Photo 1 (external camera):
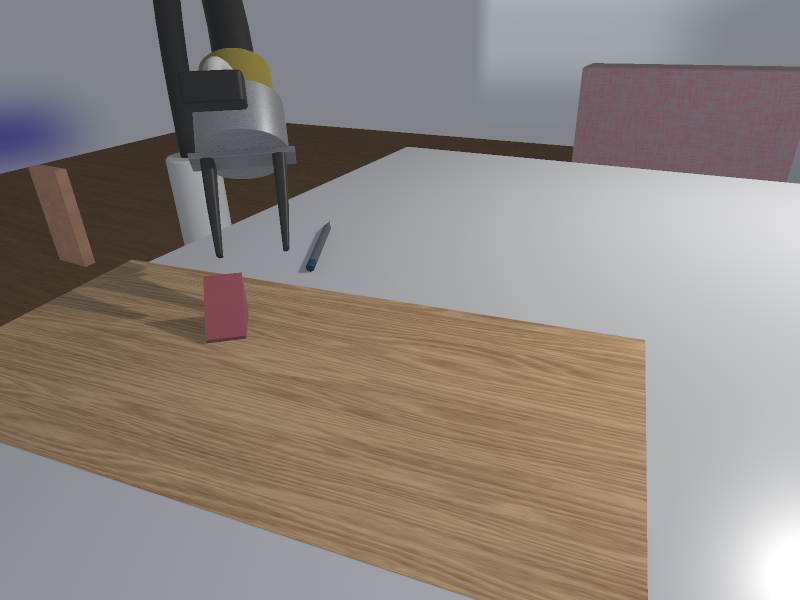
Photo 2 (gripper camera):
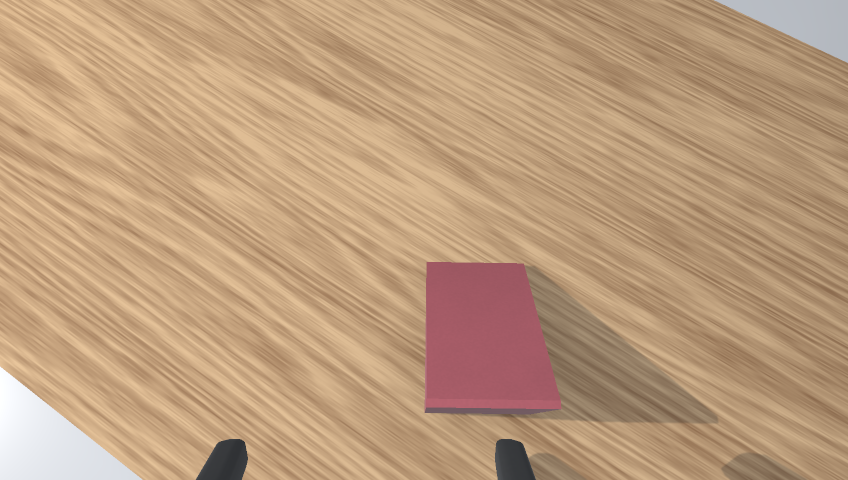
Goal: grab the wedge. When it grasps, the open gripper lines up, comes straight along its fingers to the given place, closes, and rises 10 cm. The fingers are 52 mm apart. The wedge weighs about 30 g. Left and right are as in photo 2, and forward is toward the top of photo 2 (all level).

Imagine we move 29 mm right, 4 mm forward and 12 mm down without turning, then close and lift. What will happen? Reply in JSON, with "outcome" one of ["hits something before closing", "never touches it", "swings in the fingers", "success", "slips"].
{"outcome": "never touches it"}

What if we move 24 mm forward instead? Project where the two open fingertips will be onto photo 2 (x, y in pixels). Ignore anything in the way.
(258, 337) and (490, 338)

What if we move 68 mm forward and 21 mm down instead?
(294, 196) and (475, 196)

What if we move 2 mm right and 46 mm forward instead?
(275, 242) and (494, 243)

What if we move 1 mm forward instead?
(247, 447) and (495, 447)
